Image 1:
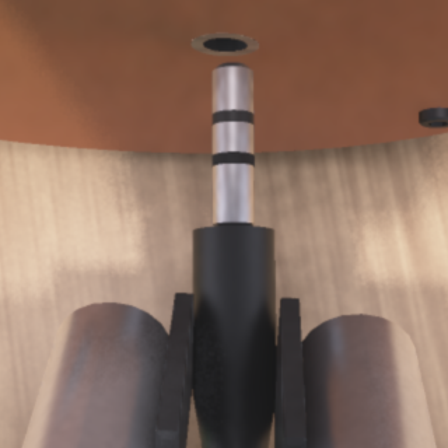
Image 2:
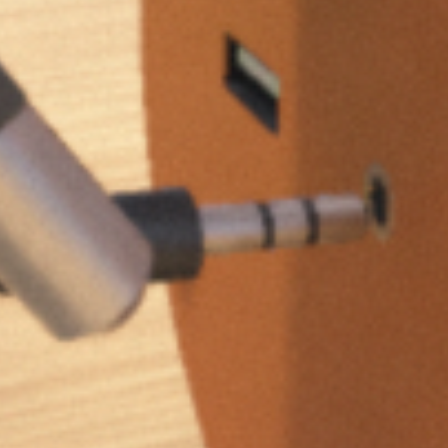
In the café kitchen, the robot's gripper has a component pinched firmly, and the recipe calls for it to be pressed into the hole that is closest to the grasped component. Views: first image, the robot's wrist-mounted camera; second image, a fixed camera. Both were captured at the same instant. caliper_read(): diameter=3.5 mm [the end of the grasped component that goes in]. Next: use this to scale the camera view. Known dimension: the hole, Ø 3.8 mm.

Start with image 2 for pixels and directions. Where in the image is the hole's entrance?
[379, 201]
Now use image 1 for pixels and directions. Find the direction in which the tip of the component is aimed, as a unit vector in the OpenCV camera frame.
[0.00, -0.99, 0.14]
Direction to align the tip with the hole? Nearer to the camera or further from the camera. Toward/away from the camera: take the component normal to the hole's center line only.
nearer
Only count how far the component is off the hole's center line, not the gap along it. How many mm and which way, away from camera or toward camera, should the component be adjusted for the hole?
0.8 mm toward the camera.
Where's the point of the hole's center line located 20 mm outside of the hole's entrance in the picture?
[217, 282]
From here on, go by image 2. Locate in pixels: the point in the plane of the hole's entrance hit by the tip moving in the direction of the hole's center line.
[382, 215]
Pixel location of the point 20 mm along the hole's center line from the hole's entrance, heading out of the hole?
[124, 220]
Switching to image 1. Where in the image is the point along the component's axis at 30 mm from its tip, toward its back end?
[234, 429]
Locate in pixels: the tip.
[232, 66]
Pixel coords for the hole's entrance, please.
[225, 44]
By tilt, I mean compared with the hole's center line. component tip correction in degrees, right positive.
2.2
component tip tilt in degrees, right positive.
-2.2
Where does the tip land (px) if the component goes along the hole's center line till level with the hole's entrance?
[233, 48]
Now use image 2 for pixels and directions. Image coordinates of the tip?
[362, 216]
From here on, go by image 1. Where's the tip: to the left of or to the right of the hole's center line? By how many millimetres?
right, 0.7 mm
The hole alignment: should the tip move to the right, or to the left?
left
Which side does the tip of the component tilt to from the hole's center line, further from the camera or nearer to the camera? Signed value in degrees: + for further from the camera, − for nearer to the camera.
-0.1
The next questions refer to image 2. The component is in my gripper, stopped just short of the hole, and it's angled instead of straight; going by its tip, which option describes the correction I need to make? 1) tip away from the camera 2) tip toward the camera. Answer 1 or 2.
2
